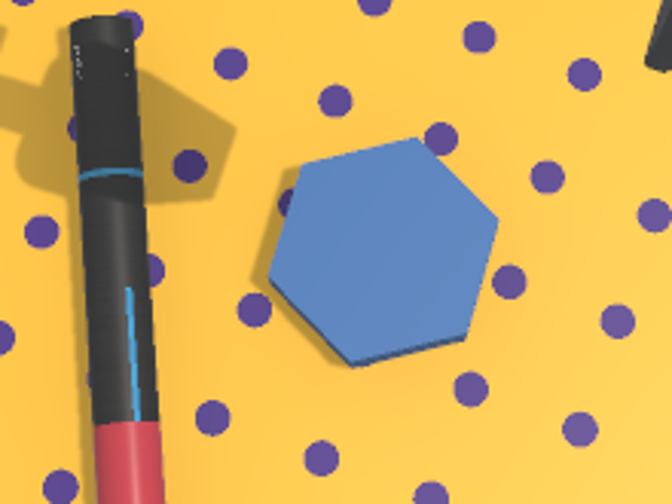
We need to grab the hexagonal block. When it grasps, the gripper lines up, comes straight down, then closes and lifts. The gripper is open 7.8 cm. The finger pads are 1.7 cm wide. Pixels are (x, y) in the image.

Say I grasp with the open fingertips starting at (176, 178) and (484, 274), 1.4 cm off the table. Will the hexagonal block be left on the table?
Yes
